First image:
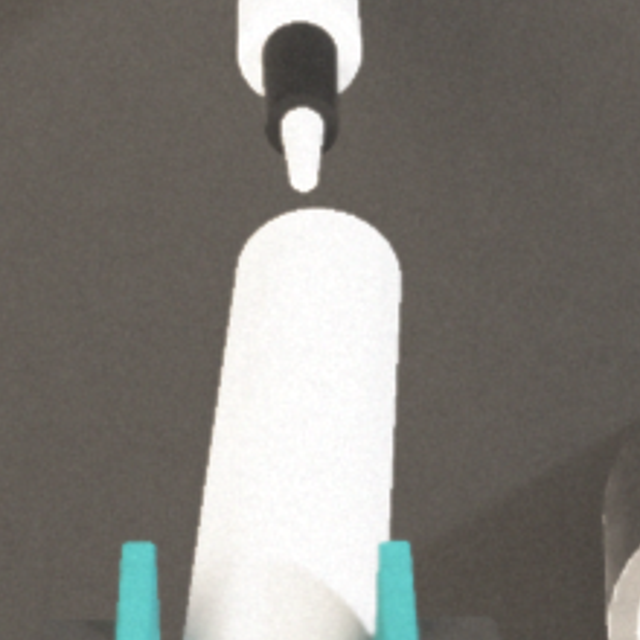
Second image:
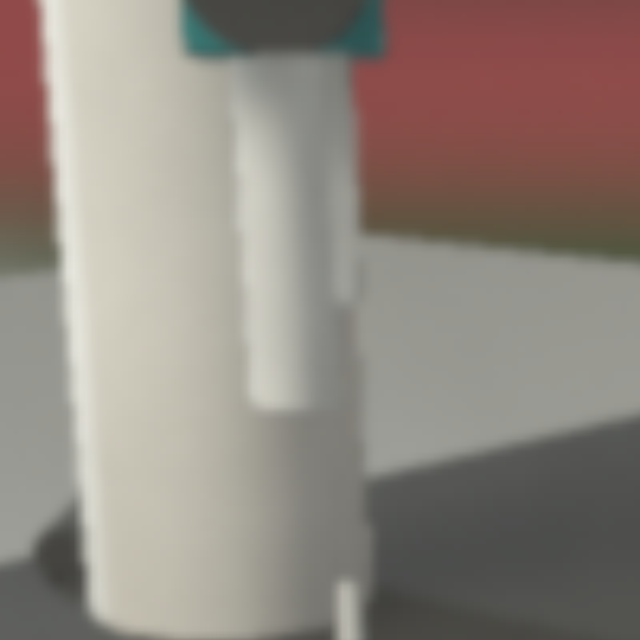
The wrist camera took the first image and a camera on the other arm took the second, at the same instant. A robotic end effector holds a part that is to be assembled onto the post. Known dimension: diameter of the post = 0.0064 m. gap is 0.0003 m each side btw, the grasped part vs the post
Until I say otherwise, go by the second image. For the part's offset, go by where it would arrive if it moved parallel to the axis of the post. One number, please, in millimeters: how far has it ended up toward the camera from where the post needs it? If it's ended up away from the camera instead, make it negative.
-1.0 mm
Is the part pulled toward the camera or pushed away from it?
pushed
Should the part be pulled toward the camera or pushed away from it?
pulled
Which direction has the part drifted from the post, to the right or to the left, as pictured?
It has drifted to the left.
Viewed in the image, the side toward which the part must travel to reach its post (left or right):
Right
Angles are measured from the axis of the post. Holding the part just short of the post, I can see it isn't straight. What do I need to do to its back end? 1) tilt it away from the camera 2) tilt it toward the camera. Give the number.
1
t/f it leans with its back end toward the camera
true
